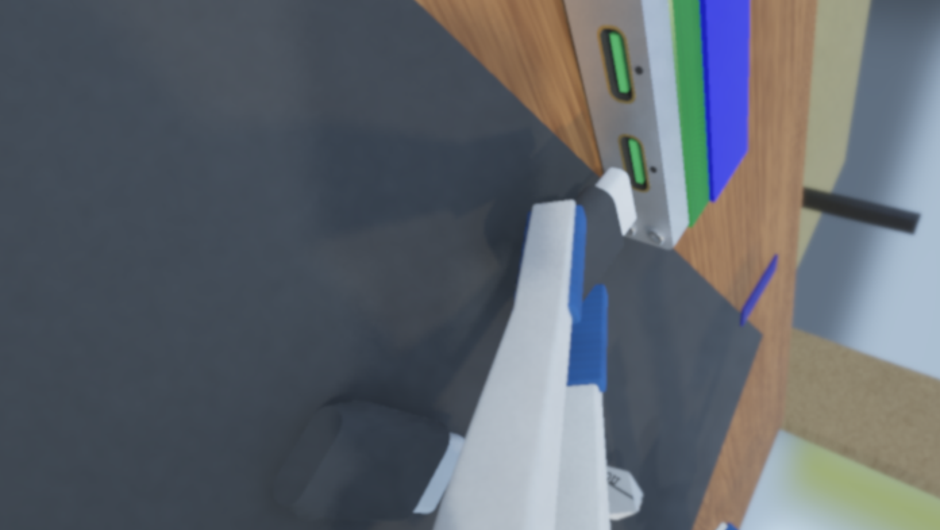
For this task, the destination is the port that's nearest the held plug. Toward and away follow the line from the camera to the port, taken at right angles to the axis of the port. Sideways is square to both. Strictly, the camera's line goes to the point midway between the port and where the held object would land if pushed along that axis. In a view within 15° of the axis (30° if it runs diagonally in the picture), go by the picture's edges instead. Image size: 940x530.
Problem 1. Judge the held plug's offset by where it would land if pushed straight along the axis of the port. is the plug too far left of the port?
no
